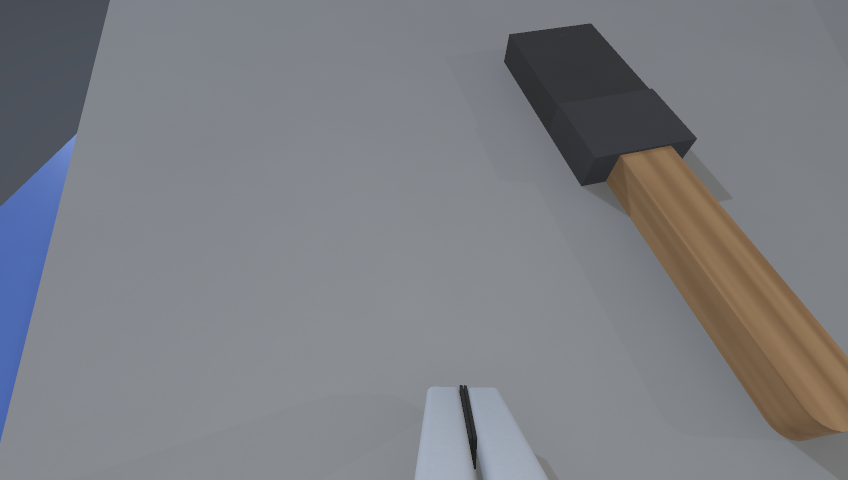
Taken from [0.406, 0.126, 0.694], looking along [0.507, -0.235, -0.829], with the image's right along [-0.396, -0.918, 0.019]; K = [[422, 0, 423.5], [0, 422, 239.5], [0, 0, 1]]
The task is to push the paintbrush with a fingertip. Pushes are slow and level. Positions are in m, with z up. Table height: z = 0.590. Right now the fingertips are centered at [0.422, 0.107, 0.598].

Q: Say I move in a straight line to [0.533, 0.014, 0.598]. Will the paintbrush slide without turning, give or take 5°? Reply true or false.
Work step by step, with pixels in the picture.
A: The push goes from [462, 398] to [549, 43].
In the picture, it goes mostly up.
The center of mass is at [631, 155]. Projected to the push's height, it's at [634, 150].
The push's line passes left of the center of mass.
Pushing up, left of the center of mass, turns it clockwise.
Answer: false

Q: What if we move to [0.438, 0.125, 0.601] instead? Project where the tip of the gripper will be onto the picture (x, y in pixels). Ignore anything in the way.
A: [361, 360]
